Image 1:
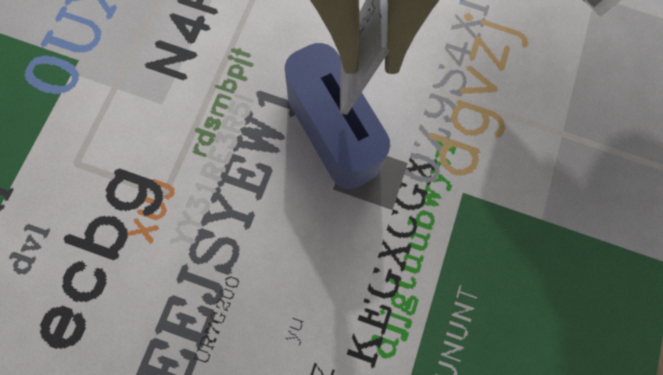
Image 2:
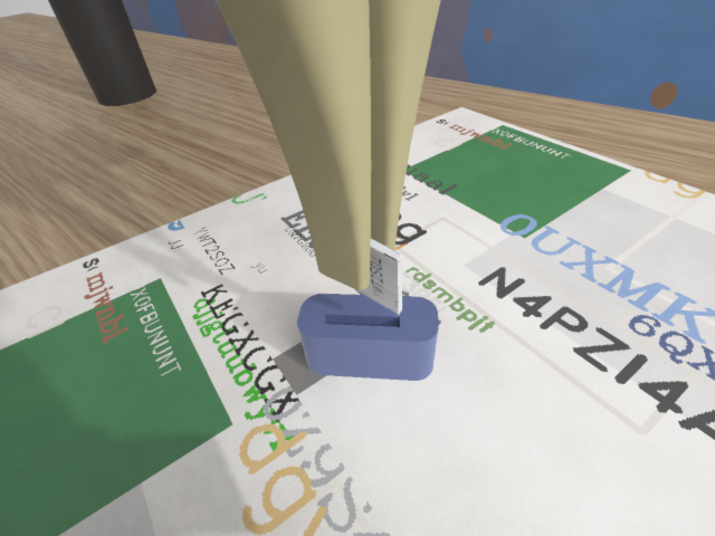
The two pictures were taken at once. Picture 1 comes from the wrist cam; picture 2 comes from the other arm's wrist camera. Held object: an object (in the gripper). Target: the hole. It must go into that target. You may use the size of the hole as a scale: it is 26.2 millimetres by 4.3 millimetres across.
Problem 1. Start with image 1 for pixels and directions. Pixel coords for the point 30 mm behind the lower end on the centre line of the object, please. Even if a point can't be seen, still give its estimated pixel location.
(381, 15)

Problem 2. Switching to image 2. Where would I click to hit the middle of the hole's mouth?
(361, 320)

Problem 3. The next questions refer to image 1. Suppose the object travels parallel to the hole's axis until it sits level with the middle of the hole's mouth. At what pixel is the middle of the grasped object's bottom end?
(340, 99)

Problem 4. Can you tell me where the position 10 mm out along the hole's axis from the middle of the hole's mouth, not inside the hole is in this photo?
(346, 93)

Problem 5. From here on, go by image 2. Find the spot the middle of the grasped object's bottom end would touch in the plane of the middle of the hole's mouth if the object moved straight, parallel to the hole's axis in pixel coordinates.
(369, 321)

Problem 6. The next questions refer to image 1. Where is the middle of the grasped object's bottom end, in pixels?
(343, 80)

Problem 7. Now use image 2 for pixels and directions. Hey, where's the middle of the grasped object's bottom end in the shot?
(368, 293)

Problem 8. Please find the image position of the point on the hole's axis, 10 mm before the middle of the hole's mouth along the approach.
(360, 300)

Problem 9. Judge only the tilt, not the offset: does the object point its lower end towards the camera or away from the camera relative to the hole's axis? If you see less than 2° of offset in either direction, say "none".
Away

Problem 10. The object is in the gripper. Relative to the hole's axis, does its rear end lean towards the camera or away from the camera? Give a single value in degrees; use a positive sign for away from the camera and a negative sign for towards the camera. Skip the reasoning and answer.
-16

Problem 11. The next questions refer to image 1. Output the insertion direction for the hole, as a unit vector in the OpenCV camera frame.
[-0.04, 0.24, 0.97]

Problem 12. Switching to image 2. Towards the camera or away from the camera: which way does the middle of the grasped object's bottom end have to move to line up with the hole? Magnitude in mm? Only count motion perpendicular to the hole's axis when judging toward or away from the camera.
Away, 0.5 mm

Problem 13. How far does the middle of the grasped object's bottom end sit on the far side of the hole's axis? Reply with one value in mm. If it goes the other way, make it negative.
-0.5

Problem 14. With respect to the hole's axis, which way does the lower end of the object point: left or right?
Right

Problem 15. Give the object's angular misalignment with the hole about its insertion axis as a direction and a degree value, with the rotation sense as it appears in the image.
clockwise 31 deg

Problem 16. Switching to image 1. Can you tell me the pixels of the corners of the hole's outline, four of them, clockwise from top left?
(320, 77), (331, 72), (369, 135), (358, 141)

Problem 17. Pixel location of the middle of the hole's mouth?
(344, 106)

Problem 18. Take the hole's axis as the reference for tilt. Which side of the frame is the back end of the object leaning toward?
Right

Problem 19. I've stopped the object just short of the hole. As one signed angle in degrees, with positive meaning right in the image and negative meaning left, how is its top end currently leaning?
14°
